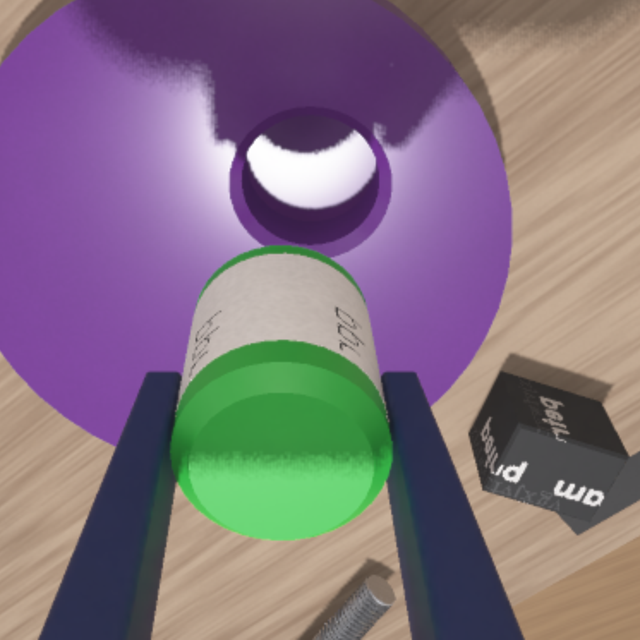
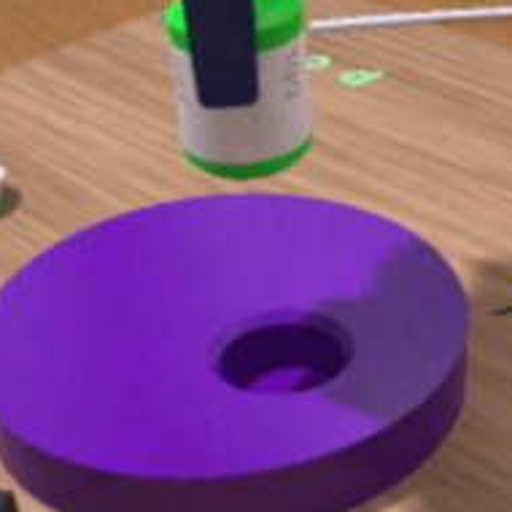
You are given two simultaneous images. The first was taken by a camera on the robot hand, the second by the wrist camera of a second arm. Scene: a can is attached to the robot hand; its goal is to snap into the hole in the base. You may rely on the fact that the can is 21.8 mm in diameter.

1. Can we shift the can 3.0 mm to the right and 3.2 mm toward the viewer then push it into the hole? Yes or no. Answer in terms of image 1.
No. Tilt the can's tail end 3° to the left, pivoting on its leading end. Then make that move, and guide it straight in.
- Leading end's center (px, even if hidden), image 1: [281, 315]
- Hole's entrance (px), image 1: [310, 186]
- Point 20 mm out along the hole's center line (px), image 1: [308, 233]
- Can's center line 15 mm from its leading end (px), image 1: [281, 383]
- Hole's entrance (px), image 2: [280, 350]
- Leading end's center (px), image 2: [249, 153]
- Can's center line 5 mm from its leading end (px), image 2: [246, 128]
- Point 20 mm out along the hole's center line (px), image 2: [273, 258]
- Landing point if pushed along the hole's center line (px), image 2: [264, 341]
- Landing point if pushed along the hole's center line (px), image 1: [291, 202]
